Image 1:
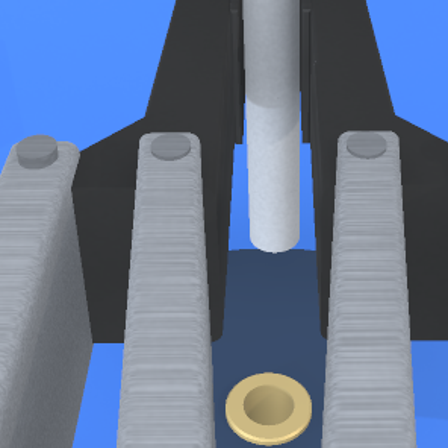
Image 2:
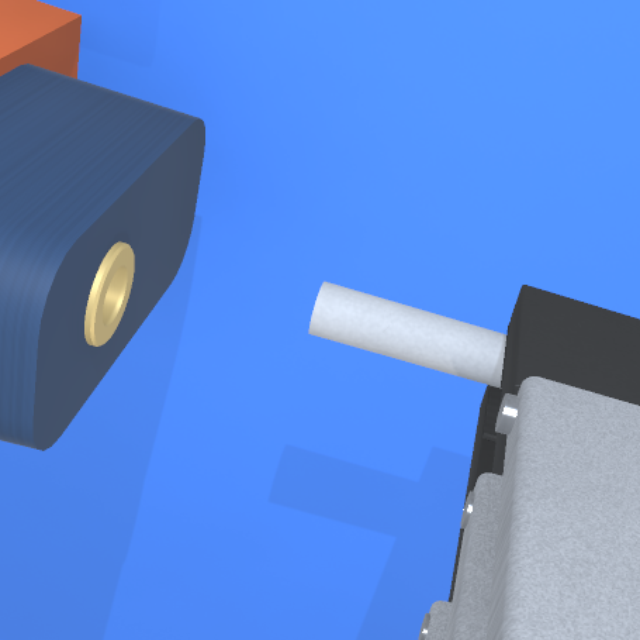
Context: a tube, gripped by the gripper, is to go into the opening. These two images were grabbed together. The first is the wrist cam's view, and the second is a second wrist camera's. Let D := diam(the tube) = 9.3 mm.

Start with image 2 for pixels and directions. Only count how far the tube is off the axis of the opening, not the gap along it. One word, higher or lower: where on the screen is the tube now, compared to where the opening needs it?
higher

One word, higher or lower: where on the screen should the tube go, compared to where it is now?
lower

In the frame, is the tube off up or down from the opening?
up

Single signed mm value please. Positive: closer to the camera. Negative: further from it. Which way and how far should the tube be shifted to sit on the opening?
13

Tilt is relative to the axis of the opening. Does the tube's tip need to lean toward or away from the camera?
It needs to lean toward the camera.

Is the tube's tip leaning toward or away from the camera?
It's leaning away from the camera.

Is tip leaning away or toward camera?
away
